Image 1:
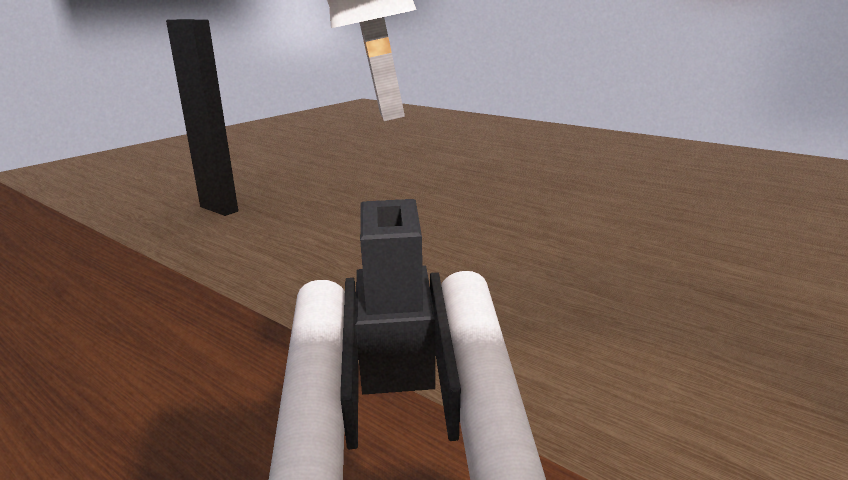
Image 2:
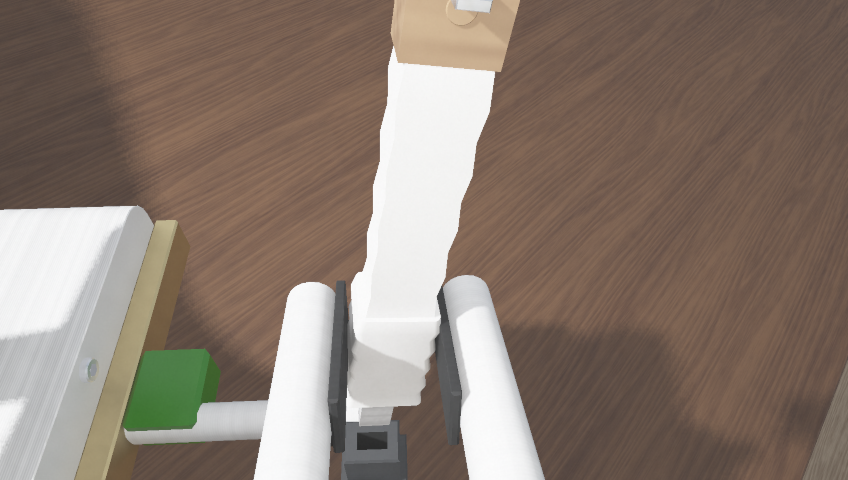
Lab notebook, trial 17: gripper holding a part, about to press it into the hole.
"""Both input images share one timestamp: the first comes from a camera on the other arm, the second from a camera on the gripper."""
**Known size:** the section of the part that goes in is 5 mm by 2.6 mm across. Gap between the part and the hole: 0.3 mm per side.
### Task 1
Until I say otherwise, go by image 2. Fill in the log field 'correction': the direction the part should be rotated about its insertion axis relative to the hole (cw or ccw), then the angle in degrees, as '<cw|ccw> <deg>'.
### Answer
cw 5

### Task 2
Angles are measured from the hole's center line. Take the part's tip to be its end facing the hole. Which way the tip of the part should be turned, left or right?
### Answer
It should be turned to the right.

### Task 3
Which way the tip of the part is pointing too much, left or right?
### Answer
It points too much to the left.

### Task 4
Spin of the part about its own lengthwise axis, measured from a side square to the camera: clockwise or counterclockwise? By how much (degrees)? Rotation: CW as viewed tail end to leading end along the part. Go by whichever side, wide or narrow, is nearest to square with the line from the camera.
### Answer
14° counterclockwise

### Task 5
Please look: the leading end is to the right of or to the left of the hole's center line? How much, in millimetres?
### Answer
0.6 mm right

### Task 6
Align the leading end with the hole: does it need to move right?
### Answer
No

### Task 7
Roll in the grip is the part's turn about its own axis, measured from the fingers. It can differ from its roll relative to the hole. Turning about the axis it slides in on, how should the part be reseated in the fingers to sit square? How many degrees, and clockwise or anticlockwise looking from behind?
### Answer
3 degrees clockwise

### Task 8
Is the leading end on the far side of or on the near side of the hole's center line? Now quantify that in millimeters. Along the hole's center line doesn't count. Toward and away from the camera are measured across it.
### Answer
1.0 mm to the near side

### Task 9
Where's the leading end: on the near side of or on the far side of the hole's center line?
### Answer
Near side

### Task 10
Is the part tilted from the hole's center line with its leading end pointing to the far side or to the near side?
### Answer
Near side
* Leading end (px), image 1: (392, 115)
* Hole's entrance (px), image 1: (389, 216)
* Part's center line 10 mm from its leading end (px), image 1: (373, 30)
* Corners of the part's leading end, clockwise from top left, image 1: (380, 114), (400, 109), (405, 116), (383, 121)
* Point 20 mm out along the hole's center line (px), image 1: (381, 63)
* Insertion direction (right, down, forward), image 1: [0.01, 0.86, 0.52]
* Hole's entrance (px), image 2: (372, 440)
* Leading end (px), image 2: (373, 418)
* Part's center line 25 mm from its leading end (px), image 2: (392, 321)
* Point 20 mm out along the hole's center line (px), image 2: (367, 397)
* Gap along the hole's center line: 13.6 mm
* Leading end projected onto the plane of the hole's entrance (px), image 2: (376, 445)
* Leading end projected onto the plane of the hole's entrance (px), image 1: (396, 213)
